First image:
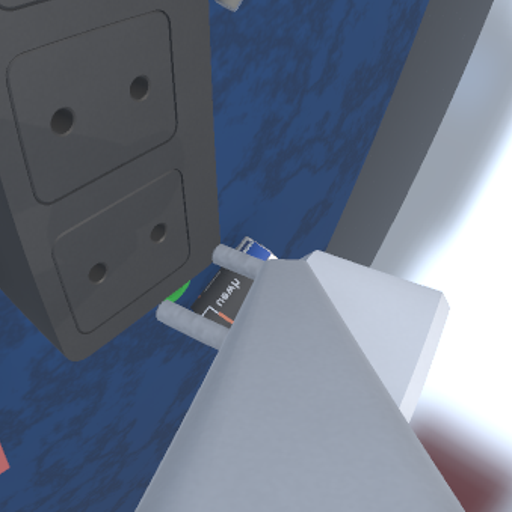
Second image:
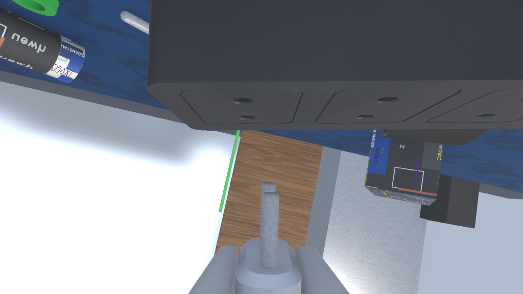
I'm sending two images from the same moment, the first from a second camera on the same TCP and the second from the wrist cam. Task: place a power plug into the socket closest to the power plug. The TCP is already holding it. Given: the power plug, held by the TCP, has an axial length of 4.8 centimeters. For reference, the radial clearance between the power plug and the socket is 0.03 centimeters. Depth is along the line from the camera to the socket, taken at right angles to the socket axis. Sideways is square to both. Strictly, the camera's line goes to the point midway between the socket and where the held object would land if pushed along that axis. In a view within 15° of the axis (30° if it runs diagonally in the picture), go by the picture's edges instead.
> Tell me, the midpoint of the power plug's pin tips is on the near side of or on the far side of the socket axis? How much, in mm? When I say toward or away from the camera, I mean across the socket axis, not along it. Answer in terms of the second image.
near side, 2.0 mm
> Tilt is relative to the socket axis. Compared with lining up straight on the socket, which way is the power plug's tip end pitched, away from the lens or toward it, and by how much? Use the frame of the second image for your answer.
Toward the lens, 9°
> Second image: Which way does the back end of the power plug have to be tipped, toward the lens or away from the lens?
Toward the lens
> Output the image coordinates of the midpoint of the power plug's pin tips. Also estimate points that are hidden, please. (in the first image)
[190, 279]
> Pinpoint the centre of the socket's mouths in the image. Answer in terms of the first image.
[129, 252]
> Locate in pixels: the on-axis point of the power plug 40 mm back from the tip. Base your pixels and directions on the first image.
[382, 357]
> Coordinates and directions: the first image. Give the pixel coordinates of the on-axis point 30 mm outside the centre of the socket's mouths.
[226, 315]
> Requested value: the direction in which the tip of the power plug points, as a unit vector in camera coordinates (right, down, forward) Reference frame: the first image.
[-0.88, -0.26, 0.39]
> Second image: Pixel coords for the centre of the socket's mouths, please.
[245, 110]
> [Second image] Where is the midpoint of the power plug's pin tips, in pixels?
[269, 187]
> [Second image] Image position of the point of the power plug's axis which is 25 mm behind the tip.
[267, 276]
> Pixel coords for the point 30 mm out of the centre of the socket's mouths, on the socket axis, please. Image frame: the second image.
[244, 214]
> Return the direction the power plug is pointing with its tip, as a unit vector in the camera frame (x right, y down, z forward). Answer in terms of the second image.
[0.02, -1.00, -0.01]
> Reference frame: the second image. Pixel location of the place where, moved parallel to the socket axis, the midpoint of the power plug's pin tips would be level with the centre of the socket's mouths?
[268, 108]
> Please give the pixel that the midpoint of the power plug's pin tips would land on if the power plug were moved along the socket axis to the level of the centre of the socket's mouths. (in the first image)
[118, 233]
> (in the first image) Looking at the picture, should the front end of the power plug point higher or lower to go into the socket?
higher
